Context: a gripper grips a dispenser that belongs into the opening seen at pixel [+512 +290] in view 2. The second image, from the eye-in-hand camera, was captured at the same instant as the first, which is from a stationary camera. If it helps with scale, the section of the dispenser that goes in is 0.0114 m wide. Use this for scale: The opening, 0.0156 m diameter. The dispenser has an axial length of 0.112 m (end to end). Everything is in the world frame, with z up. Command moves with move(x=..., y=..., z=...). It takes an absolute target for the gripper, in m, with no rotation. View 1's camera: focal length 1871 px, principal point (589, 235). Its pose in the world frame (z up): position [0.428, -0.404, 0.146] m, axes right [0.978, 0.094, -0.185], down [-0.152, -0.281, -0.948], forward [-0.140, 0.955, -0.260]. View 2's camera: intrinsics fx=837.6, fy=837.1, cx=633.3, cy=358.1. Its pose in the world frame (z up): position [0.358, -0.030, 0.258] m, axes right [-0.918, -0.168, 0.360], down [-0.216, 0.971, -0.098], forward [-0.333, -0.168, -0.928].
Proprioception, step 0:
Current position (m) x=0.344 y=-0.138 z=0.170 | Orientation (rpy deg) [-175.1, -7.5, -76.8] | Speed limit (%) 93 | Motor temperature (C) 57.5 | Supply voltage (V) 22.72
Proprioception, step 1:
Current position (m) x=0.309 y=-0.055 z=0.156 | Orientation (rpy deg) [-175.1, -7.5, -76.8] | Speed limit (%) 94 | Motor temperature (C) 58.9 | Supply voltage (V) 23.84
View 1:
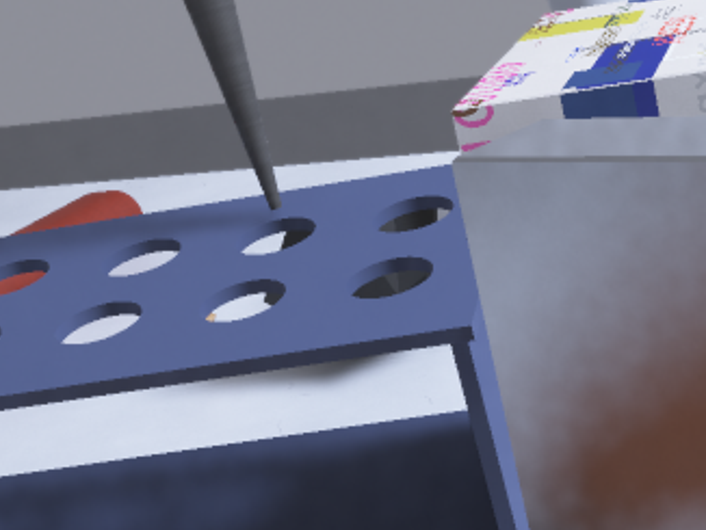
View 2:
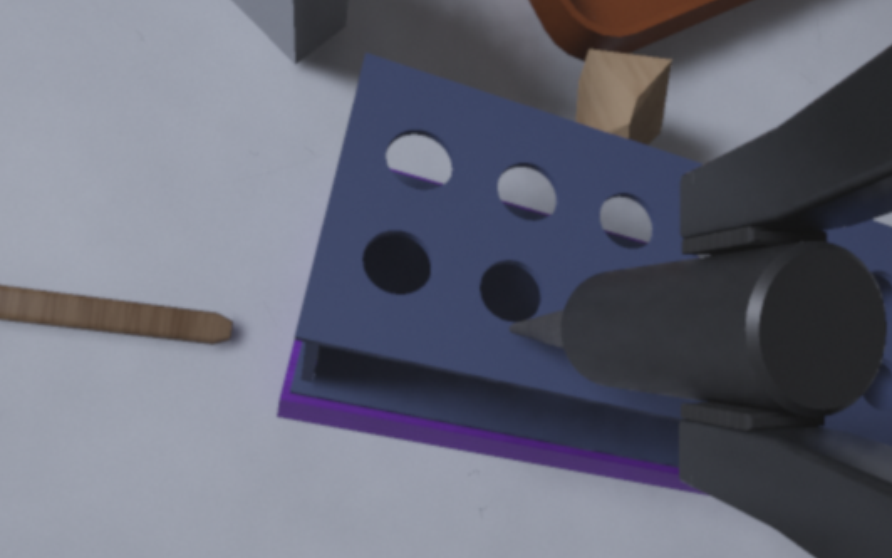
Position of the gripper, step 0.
x=0.344 y=-0.138 z=0.170
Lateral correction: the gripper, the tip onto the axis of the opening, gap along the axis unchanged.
move(x=0.311, y=-0.065, z=0.155)
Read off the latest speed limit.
94%
